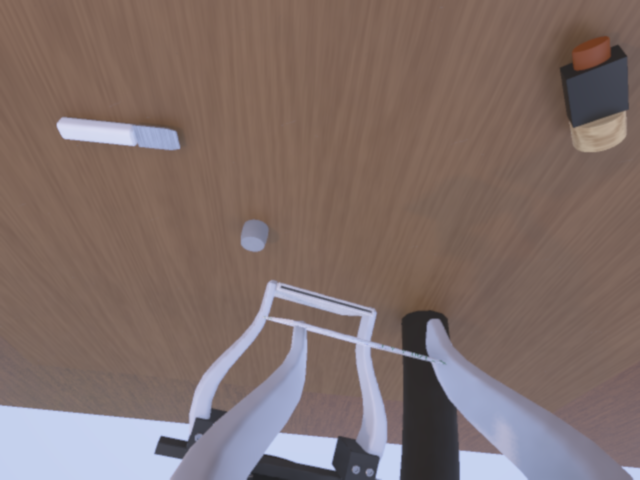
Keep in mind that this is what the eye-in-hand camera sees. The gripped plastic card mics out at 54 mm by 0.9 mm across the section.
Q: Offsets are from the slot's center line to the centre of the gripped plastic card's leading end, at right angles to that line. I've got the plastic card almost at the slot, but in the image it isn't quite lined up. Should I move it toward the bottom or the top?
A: top
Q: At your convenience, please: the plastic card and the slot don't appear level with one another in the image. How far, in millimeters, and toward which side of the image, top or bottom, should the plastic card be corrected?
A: Toward the top, 16.0 mm
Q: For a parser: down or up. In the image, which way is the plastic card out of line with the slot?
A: down
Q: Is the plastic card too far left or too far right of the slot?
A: left
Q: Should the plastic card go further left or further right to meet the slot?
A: right
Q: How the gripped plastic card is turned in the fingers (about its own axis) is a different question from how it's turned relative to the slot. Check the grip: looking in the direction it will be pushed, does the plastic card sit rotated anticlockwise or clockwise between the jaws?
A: It sits rotated clockwise between the jaws.
